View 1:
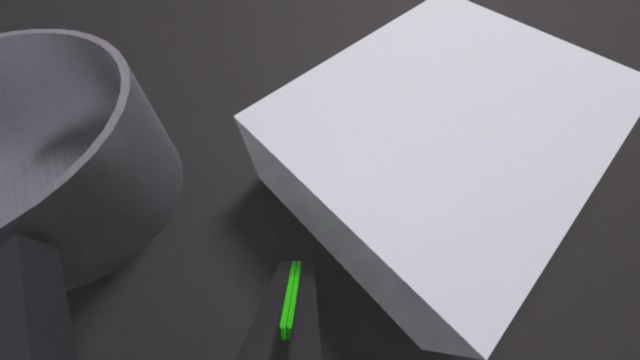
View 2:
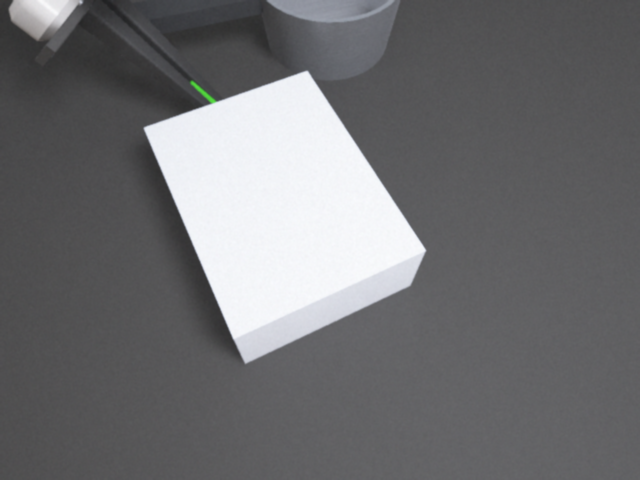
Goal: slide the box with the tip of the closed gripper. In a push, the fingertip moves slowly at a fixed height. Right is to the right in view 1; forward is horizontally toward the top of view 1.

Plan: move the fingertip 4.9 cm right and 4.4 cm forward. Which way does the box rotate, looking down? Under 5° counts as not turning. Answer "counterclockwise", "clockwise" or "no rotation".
no rotation
